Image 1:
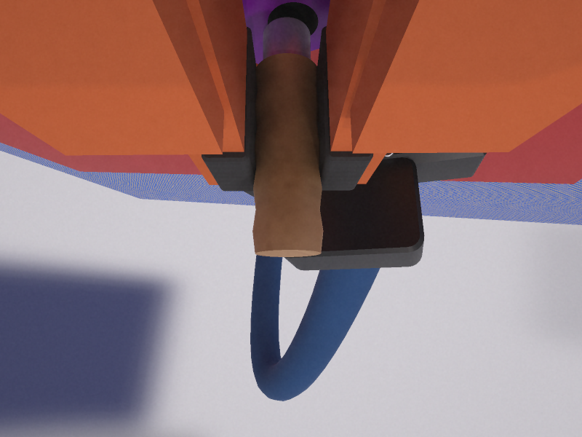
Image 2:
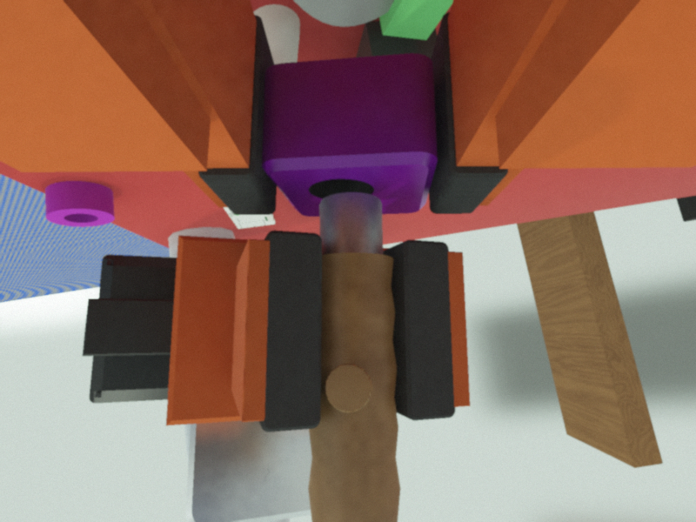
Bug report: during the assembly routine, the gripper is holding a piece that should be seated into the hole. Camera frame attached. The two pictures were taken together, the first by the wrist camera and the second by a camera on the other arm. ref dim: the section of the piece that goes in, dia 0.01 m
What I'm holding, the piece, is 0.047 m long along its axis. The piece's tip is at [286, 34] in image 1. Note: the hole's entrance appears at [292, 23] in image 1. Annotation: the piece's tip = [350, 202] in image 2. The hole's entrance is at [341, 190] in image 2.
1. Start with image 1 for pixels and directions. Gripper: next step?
Shift the piece 1.3 mm right and 0.8 mm closer to the camera. Then guide it straight in.
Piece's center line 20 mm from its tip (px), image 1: [287, 120]
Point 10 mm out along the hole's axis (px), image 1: [293, 64]
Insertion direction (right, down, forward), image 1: [-0.01, -0.97, 0.23]
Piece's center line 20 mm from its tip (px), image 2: [352, 327]
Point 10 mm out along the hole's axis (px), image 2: [341, 250]
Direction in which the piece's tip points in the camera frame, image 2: [-0.01, -0.98, 0.18]
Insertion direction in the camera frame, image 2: [0.00, -0.99, 0.17]
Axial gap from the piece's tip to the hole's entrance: 2.1 mm
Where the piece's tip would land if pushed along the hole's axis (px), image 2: [350, 189]
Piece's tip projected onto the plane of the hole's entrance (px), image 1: [286, 26]
